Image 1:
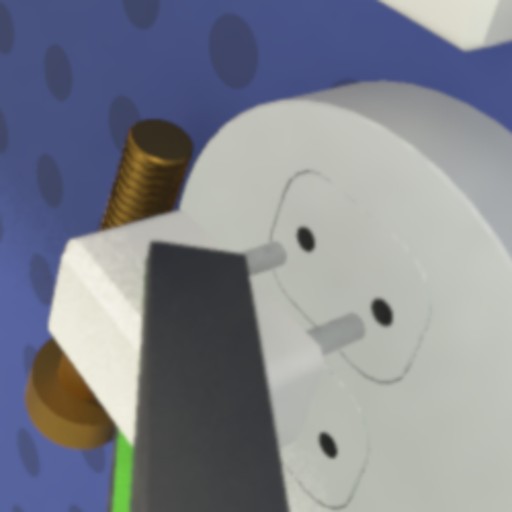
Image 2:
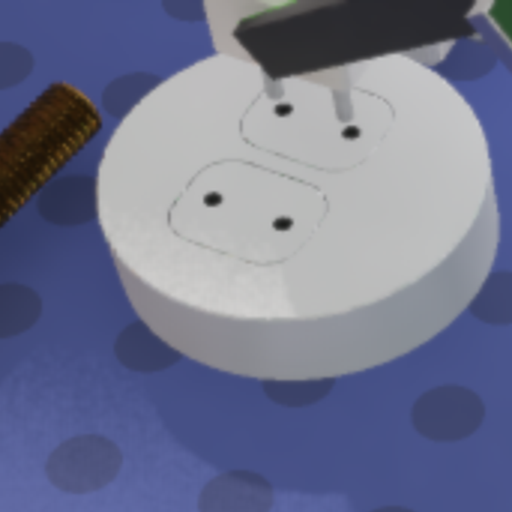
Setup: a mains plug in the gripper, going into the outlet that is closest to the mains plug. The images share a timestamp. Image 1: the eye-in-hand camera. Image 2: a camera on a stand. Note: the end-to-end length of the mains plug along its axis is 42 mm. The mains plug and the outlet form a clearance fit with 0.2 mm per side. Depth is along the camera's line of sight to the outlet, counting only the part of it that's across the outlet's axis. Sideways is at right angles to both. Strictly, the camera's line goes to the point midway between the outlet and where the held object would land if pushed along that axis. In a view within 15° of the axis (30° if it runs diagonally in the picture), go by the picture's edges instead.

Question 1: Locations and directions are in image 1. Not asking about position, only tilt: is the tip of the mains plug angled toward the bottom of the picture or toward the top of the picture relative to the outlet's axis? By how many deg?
0.7 deg down

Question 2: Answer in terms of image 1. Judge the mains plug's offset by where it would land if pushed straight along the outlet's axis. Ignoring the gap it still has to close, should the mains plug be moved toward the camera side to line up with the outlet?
Yes

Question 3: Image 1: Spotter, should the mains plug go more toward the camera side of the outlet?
Yes

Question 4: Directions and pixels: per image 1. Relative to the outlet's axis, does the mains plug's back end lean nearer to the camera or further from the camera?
nearer

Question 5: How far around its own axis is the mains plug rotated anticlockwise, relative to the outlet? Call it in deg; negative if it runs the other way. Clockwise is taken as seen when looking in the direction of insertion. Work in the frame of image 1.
1.8
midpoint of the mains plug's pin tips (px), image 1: (316, 287)
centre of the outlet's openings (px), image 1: (342, 274)
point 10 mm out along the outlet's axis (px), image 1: (299, 290)
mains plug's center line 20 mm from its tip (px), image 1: (226, 321)
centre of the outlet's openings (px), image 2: (317, 121)
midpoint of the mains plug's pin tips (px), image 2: (310, 106)
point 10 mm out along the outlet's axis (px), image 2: (309, 91)
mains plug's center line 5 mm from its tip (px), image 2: (307, 91)
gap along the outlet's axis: 6 mm
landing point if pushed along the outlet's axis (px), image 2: (315, 123)
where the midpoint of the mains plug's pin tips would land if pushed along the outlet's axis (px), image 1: (340, 278)

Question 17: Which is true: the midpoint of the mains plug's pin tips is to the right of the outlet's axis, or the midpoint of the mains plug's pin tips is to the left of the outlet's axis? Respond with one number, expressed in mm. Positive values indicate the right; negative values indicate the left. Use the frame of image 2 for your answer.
-1
